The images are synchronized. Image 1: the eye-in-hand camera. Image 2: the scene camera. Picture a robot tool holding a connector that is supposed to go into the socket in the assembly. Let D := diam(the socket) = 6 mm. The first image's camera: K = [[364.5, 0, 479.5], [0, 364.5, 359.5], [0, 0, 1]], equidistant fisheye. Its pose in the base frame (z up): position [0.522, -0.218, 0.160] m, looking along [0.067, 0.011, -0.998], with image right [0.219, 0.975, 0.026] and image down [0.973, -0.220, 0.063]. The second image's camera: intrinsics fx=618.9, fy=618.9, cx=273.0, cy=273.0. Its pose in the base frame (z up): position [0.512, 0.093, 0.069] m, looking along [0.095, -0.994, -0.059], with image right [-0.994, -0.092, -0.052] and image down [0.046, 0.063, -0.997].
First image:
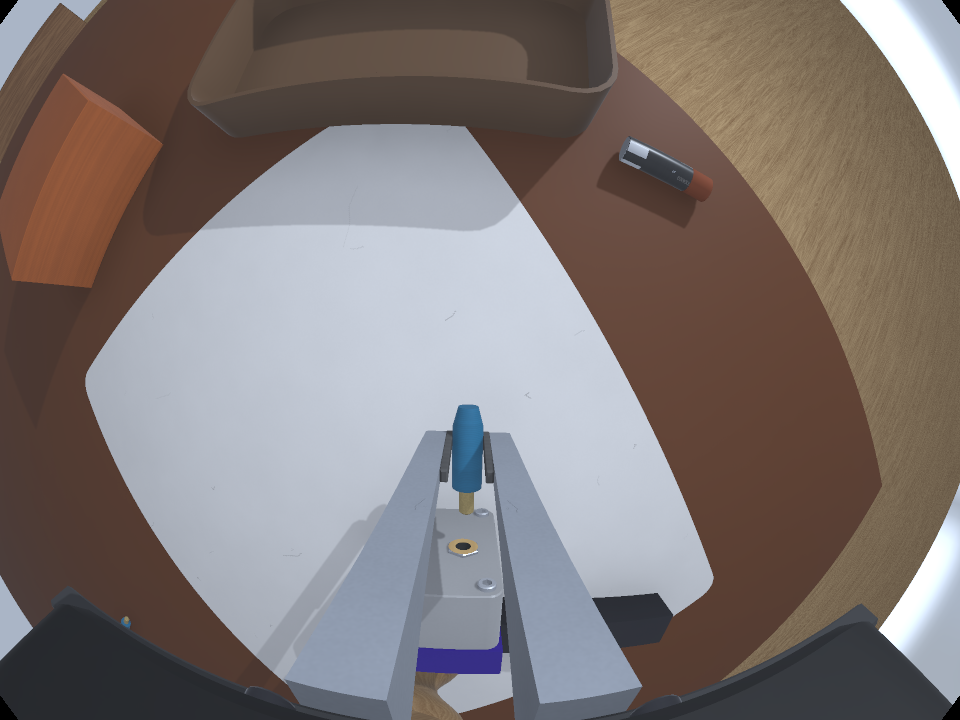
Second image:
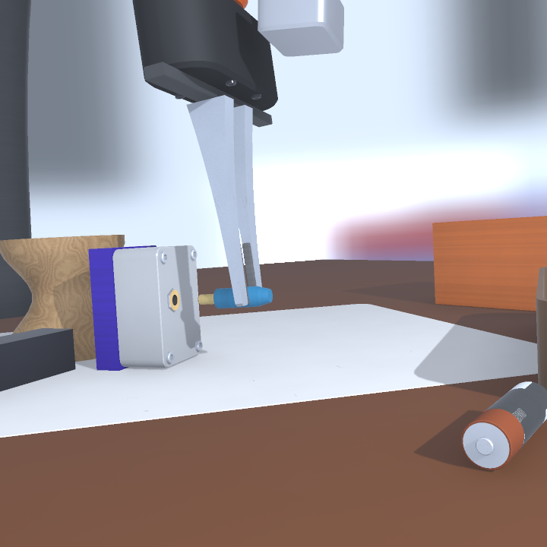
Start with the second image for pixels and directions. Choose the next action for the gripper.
Swing the connector's back end 2° down in the image, pivoting on its tip. Shift the connector 0.9 mm away from the camera. Then guide it straight in.
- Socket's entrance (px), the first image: (463,546)
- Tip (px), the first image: (466,512)
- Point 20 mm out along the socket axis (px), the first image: (464,501)
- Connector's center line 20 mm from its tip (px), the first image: (467,463)
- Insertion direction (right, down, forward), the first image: [-0.03, 1.00, 0.06]
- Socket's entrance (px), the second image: (174,300)
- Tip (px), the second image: (199,299)
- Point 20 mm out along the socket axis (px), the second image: (207,299)
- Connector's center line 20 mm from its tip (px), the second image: (233,297)
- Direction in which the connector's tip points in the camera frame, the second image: [-0.94, 0.07, 0.34]
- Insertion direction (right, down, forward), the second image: [-0.94, 0.03, 0.34]
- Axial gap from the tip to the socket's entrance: 15.5 mm
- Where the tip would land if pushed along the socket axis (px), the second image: (174,300)
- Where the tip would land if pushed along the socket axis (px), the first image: (465,546)
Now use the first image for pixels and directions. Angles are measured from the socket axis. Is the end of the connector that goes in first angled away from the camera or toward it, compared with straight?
away
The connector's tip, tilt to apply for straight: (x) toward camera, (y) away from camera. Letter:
x
